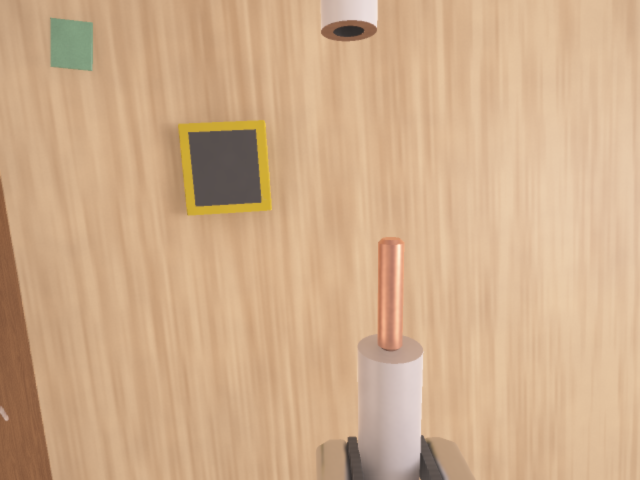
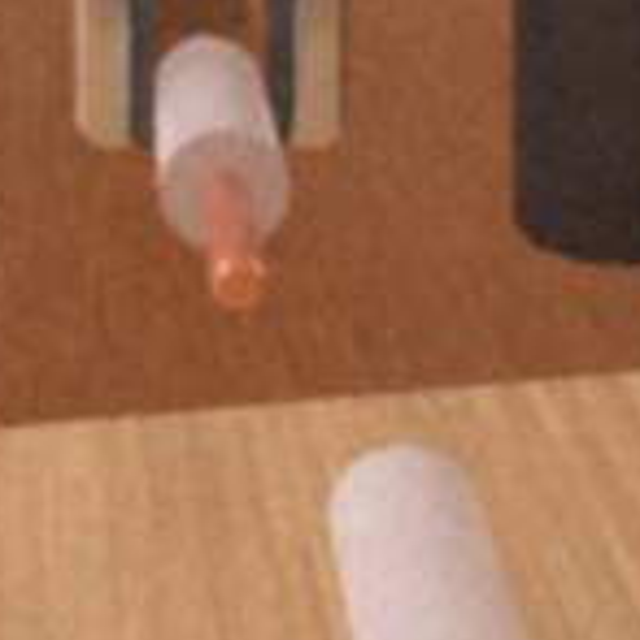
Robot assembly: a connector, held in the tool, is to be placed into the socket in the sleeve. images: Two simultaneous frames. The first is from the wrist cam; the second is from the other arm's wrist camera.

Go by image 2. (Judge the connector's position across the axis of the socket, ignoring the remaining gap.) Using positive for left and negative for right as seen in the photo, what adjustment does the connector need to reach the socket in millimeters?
-7 mm

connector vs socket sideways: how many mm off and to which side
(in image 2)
7 mm, left

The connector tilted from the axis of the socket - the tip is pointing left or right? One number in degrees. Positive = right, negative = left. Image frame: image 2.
1
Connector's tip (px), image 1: (391, 238)
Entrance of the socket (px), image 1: (348, 31)
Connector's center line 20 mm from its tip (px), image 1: (389, 358)
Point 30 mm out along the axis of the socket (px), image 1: (348, 245)
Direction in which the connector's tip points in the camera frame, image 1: [-0.02, -0.98, -0.18]
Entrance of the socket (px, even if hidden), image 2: (402, 512)
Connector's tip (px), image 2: (240, 284)
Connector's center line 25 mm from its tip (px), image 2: (219, 160)
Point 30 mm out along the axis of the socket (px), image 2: (335, 271)
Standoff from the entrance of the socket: 29 mm
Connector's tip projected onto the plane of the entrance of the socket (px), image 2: (273, 522)
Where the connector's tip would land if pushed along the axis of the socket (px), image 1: (396, 32)

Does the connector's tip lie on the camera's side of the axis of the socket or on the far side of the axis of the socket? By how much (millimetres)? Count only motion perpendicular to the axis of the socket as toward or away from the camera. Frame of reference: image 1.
2 mm to the far side

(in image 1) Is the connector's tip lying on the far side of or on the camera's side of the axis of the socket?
Far side
